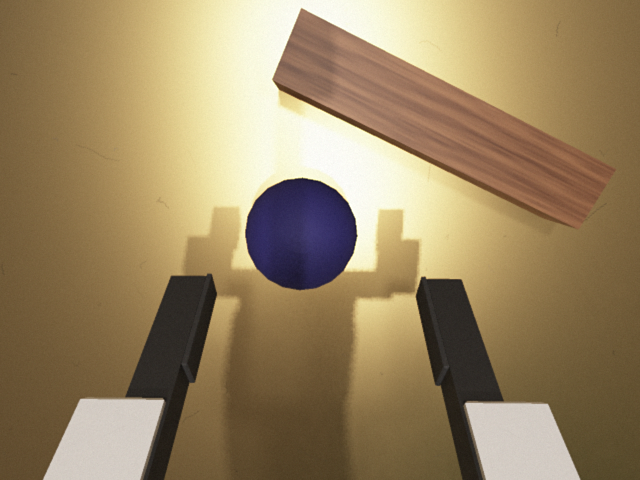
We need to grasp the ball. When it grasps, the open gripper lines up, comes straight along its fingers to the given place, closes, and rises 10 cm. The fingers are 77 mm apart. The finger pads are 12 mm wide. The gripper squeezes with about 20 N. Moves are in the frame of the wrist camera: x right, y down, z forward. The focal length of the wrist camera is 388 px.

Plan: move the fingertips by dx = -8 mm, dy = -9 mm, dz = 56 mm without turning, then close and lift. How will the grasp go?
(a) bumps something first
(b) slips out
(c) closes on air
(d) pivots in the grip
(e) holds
e

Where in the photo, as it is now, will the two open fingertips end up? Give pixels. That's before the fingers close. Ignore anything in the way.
(228, 253) and (375, 255)

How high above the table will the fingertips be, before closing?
31 mm
